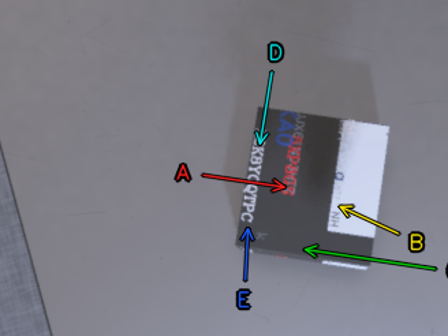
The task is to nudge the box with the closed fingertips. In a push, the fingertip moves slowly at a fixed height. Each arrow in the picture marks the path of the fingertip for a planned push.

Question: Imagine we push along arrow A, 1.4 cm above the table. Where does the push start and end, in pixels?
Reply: From [203, 175] to [284, 187]

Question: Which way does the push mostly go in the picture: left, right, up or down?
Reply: right

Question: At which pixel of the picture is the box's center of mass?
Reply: [313, 190]

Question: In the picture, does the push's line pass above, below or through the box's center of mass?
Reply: Through it

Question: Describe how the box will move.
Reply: It slides along with almost no turn.
